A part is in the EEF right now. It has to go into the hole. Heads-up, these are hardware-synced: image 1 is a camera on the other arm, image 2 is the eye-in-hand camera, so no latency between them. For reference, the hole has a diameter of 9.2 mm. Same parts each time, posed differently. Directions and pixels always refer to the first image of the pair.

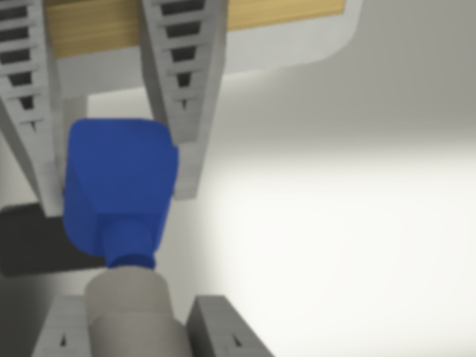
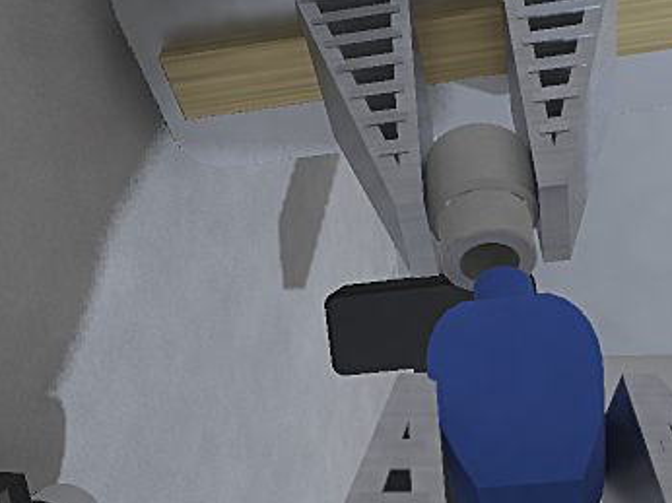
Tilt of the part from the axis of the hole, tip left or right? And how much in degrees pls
right, 1°

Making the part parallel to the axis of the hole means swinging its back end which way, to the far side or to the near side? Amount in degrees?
near side, 2°

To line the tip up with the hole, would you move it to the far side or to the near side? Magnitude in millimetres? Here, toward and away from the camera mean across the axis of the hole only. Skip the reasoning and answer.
far side, 0.9 mm
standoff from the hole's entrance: 3.6 mm

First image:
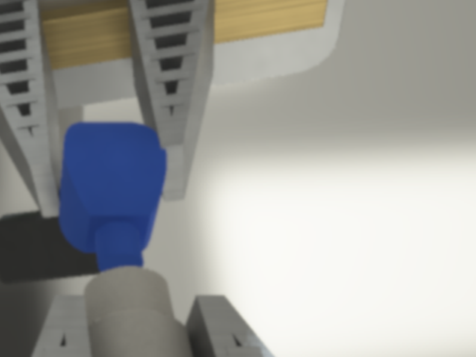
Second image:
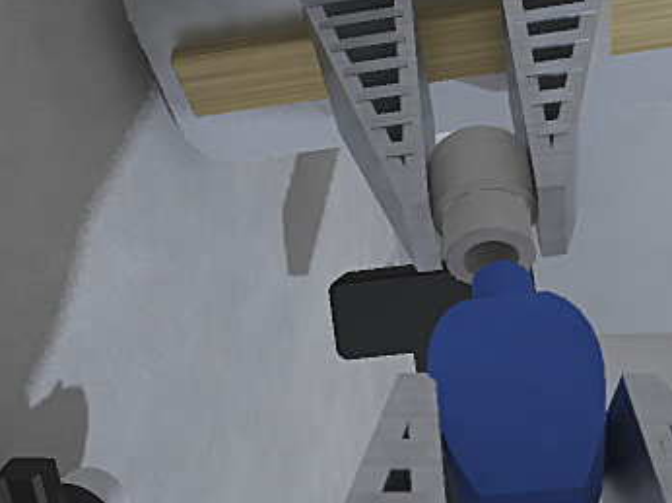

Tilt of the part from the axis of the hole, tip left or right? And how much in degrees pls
0°

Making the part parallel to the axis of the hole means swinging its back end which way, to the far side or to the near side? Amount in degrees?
0°

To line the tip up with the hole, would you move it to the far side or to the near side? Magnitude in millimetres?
near side, 6.0 mm
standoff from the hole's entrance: 8.8 mm

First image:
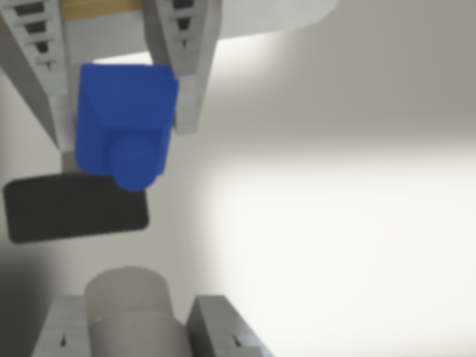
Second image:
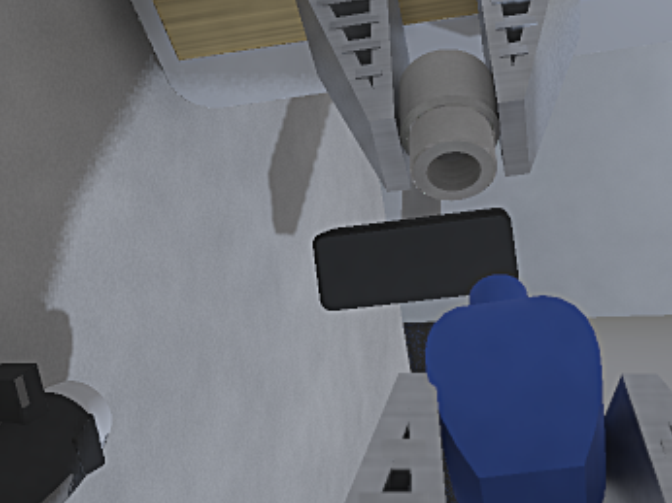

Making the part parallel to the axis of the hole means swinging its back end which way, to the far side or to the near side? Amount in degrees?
near side, 10°

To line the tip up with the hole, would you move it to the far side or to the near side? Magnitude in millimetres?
far side, 3.3 mm
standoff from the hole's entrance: 23.2 mm

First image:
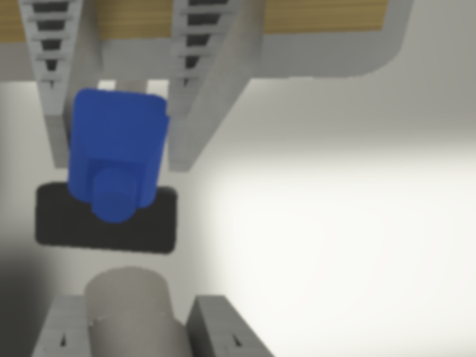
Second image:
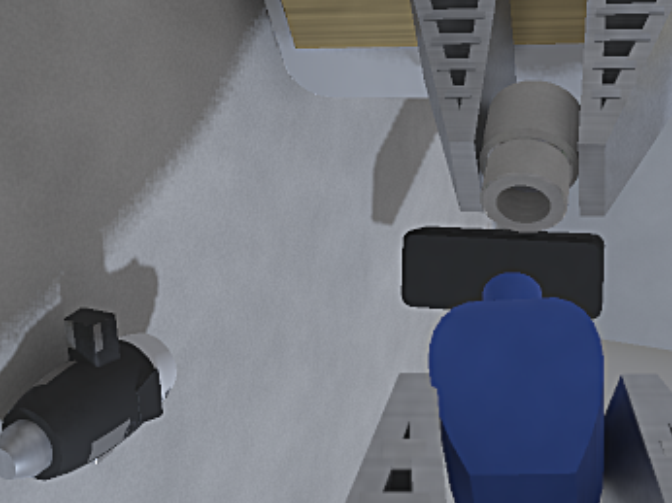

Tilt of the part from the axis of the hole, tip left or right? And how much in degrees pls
left, 7°

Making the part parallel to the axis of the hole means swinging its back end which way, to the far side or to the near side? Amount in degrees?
near side, 9°

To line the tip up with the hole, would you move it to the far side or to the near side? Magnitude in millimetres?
near side, 2.1 mm
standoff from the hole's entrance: 20.4 mm
